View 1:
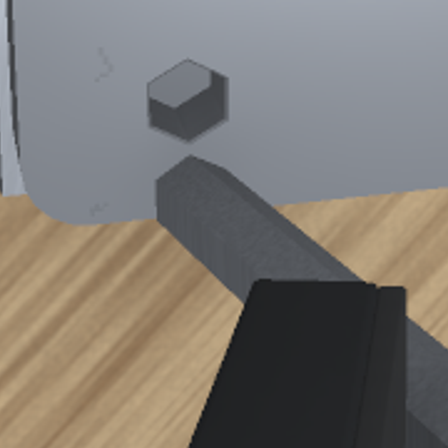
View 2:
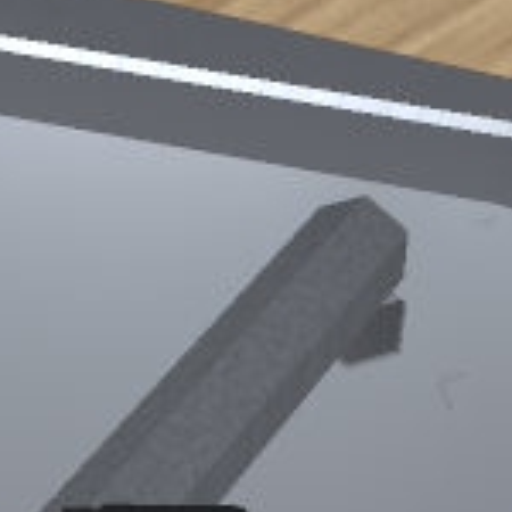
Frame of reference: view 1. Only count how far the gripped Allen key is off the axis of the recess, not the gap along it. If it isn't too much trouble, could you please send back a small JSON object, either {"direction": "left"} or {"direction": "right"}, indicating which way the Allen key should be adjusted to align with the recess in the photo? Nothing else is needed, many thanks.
{"direction": "right"}

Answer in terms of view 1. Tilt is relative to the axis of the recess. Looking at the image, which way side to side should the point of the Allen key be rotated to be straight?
Right

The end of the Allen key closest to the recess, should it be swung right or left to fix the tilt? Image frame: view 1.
It should be swung right.

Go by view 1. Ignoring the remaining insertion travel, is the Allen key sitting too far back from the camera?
Yes.

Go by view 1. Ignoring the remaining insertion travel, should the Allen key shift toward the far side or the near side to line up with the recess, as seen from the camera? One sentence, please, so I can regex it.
It should shift toward the near side.

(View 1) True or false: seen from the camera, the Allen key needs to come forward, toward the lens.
True
